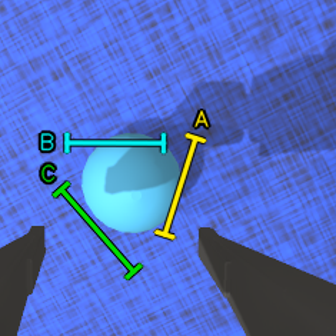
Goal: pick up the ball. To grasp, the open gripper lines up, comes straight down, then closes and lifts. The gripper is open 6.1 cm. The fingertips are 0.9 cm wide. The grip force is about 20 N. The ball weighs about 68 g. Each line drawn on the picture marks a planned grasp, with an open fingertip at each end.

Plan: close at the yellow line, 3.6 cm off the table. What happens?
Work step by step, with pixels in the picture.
Open fingertips: (164, 234) and (195, 138)
Way in: clear.
The fingers overlap it by 1.3 cm from their tips.
They only catch its edge, so the first finger pushes it aside.
Answer: A finger catches its edge, and pushes it aside.
